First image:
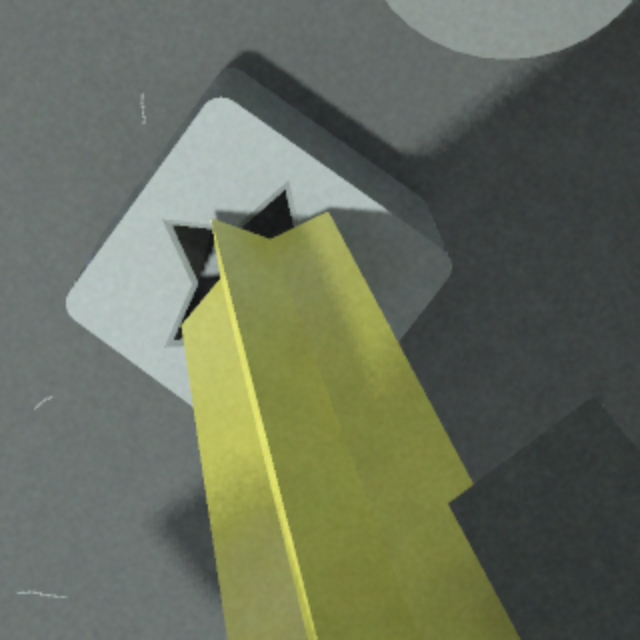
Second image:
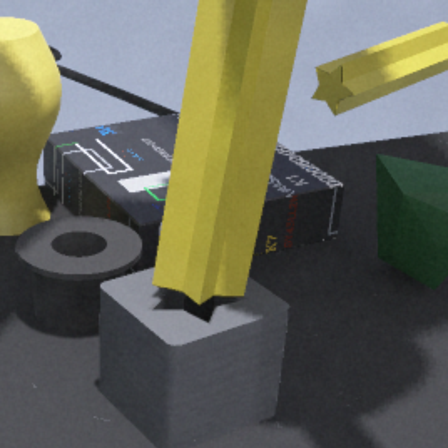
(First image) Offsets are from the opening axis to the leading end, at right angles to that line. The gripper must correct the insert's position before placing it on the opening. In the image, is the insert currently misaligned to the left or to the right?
To the right
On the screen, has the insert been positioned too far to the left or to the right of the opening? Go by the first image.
It has been positioned too far to the right.
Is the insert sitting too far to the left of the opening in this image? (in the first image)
No
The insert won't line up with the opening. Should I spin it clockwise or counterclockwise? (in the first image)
Spin it 16° counterclockwise.
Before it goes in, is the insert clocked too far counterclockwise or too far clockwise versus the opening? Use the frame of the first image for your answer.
clockwise
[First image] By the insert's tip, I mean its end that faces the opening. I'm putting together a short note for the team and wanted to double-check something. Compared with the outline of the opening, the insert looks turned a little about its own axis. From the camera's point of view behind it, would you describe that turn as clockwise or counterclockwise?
Clockwise
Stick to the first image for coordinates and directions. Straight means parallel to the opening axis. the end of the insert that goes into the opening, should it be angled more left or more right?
right
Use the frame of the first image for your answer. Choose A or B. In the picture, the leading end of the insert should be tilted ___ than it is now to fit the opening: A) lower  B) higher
A
